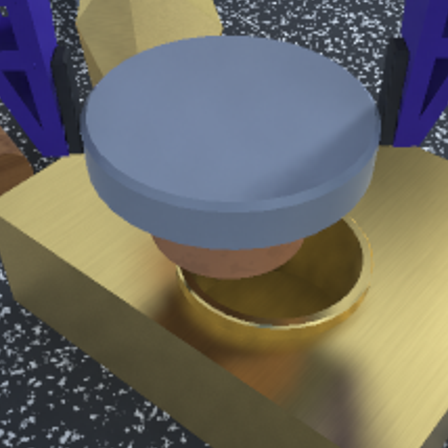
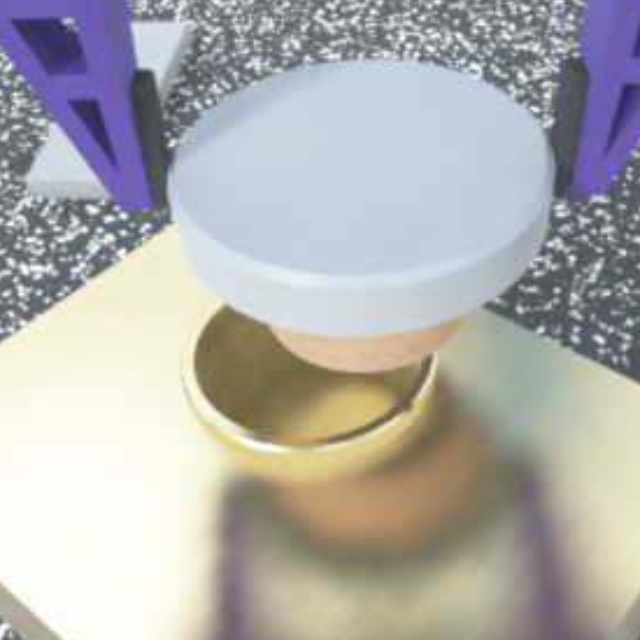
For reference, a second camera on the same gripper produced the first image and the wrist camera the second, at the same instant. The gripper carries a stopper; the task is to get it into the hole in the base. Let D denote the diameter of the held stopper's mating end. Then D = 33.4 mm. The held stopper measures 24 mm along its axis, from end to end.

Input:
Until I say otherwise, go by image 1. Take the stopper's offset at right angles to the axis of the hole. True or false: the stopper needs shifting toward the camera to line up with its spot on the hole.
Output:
False
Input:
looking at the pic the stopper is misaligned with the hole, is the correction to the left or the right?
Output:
to the right
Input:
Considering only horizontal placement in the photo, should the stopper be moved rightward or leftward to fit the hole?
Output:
It should be moved rightward.
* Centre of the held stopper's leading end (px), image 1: x=228, y=221
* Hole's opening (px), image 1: x=274, y=250
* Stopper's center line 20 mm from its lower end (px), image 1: x=230, y=127
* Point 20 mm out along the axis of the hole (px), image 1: x=281, y=166
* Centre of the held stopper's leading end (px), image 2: x=366, y=298
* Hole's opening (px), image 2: x=307, y=349
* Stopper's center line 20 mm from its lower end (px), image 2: x=360, y=178
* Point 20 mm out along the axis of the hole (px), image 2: x=294, y=241
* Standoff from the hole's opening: 8.4 mm
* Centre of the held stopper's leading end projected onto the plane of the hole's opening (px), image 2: x=368, y=341
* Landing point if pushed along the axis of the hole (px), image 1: x=227, y=255
